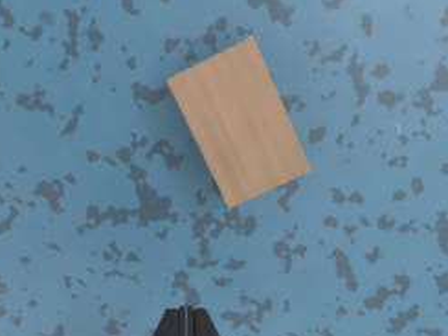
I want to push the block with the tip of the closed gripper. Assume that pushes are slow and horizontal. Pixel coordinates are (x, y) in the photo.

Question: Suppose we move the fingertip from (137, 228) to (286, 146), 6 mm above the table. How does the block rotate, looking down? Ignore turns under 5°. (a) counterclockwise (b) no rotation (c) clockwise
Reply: a
